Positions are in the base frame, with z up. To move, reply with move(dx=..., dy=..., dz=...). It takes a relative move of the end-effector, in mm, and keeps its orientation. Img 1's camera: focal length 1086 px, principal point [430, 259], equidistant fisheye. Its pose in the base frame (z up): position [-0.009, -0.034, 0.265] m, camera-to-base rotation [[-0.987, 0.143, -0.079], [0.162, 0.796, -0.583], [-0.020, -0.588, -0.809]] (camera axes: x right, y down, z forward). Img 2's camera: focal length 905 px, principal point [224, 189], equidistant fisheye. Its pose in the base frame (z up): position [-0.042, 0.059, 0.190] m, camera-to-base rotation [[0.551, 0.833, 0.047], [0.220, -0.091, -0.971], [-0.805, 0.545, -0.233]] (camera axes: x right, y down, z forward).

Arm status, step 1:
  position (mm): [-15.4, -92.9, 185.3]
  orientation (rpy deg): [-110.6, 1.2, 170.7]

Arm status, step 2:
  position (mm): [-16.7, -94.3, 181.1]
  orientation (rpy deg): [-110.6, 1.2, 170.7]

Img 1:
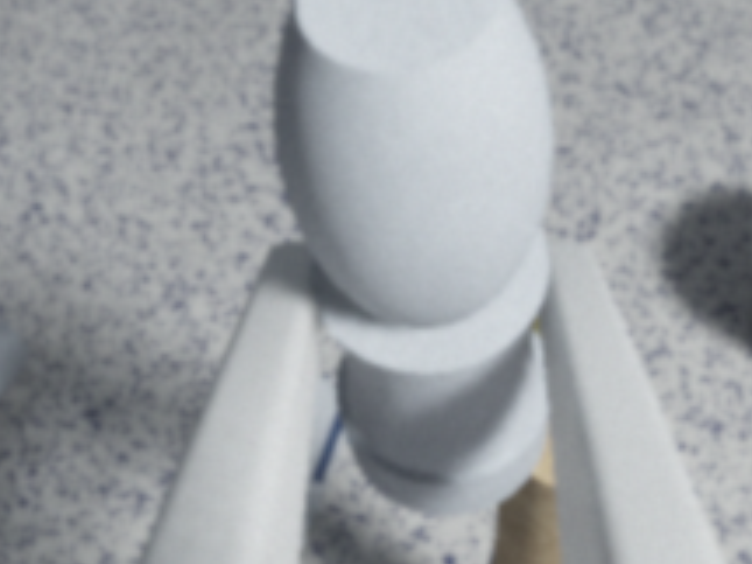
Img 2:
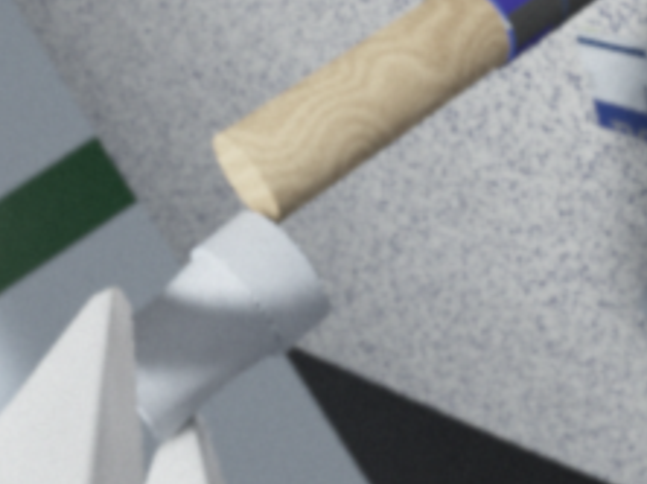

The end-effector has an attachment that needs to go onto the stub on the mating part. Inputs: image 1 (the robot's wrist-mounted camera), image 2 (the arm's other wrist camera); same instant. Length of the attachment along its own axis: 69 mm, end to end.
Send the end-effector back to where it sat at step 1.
move(dx=1.3, dy=1.4, dz=4.2)
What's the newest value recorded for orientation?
[-110.6, 1.2, 170.7]
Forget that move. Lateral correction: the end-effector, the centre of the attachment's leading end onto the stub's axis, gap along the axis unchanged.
move(dx=-15.8, dy=1.9, dz=0.0)
